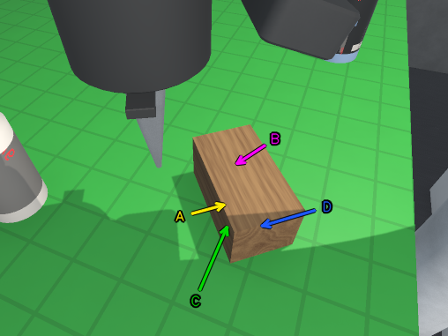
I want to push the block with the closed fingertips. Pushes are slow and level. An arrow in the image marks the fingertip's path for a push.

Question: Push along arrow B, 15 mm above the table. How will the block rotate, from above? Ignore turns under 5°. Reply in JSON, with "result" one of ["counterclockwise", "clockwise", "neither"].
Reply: {"result": "counterclockwise"}
